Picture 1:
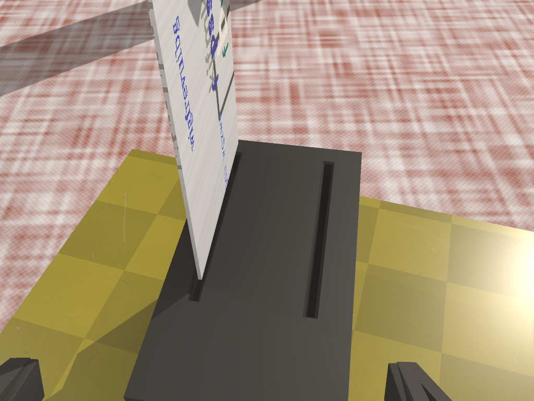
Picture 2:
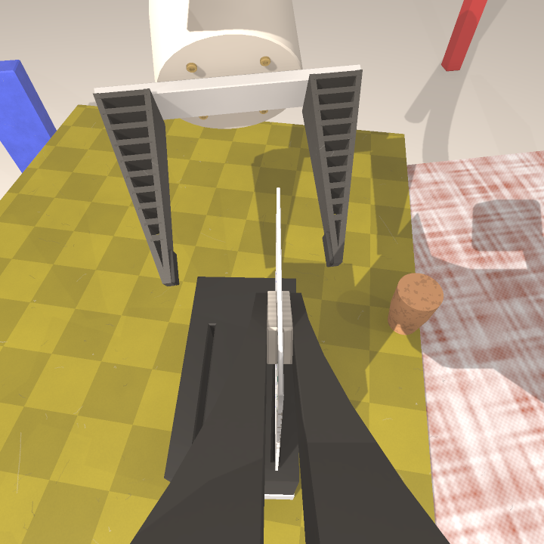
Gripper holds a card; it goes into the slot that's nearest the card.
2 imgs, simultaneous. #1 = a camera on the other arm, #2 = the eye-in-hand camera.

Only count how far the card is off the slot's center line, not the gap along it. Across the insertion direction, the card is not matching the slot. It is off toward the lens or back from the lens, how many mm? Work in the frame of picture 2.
Toward the lens, 4.3 mm.
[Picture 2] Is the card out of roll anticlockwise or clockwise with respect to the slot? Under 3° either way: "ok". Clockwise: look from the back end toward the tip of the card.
ok
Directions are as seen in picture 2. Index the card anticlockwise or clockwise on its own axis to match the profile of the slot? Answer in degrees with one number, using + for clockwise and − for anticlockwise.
1
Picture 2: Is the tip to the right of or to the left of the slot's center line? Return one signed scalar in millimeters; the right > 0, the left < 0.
-0.1
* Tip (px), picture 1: (220, 203)
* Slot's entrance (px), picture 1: (217, 217)
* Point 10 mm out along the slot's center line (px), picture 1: (214, 193)
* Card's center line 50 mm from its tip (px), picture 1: (204, 50)
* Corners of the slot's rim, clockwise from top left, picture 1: (232, 152), (240, 153), (197, 300), (187, 298)
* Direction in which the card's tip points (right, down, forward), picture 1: [0.01, 0.68, 0.74]
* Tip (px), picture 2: (276, 395)
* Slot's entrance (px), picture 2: (276, 386)
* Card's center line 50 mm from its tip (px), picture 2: (277, 342)
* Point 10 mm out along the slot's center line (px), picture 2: (276, 377)
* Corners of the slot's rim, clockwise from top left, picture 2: (274, 325), (280, 326), (278, 460), (272, 460)
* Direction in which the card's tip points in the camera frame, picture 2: [0.00, 0.58, 0.81]
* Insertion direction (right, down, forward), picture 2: [0.00, 0.58, 0.81]
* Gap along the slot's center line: 1.3 mm
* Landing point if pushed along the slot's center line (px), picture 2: (276, 396)
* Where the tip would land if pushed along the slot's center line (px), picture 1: (221, 206)
